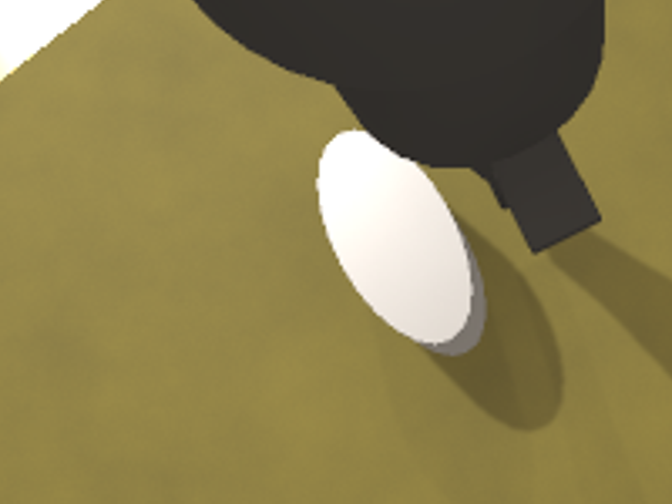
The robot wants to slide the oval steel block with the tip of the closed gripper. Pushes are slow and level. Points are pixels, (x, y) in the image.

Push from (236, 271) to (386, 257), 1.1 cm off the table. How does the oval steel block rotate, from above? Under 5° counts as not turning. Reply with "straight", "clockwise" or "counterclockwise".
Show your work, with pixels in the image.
In the image, it goes mostly right.
The center of mass is at (406, 248). Projected to the push's height, it's at (411, 254).
The push's line passes through the center of mass.
Pushing right, through the center of mass, slides it with almost no turn.
Answer: straight
